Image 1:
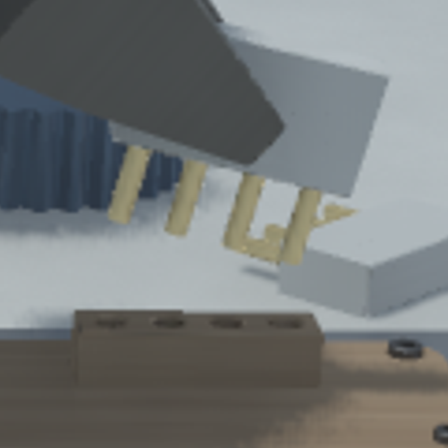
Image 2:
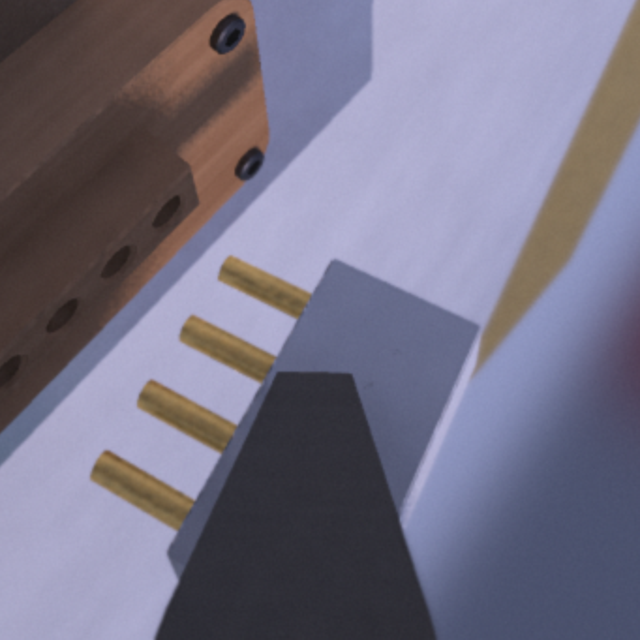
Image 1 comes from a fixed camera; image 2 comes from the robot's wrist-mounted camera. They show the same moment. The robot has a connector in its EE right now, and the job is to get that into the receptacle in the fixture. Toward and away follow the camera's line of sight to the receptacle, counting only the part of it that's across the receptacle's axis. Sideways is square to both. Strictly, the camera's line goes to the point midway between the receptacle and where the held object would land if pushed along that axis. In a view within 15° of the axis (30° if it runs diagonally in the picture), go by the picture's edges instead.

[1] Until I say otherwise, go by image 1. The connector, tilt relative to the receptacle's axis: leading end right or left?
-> left

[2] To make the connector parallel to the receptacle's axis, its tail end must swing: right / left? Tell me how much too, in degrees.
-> left, 12°

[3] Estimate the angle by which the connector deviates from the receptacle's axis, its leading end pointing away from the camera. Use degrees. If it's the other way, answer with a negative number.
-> -4

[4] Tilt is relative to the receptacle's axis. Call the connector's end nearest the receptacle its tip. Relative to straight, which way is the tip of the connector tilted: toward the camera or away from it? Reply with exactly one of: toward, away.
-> toward

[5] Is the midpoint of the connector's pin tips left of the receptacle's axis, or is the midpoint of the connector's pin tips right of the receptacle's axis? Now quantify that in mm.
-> left, 0.1 mm

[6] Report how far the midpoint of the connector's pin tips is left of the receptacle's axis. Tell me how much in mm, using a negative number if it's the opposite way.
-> +0.1

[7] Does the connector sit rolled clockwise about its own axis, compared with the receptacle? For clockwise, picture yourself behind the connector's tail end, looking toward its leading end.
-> yes
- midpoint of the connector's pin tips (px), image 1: (203, 240)
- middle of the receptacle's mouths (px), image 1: (197, 321)
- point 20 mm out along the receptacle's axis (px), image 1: (208, 183)
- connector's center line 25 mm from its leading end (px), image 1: (257, 66)
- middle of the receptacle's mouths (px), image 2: (92, 290)
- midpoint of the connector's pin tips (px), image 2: (166, 360)
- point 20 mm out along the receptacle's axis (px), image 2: (222, 410)
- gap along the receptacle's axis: 11.9 mm
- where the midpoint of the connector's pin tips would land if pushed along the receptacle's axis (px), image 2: (91, 291)
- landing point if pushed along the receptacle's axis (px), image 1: (197, 321)
